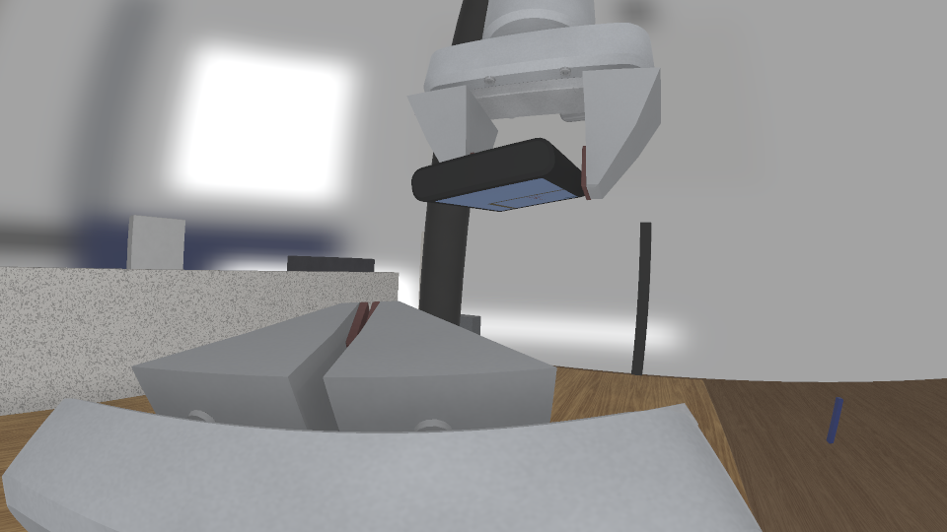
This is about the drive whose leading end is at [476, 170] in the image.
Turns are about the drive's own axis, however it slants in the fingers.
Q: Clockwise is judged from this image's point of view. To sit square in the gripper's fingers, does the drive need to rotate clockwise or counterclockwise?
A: clockwise
